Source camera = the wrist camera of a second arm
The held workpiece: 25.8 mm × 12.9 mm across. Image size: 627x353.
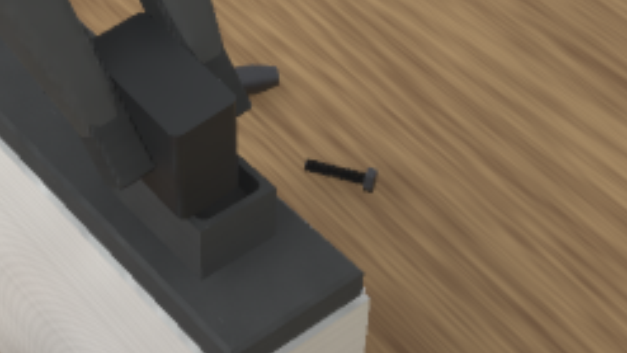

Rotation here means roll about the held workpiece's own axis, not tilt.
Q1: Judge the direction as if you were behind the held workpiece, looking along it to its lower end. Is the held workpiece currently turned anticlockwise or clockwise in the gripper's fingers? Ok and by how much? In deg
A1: 0°
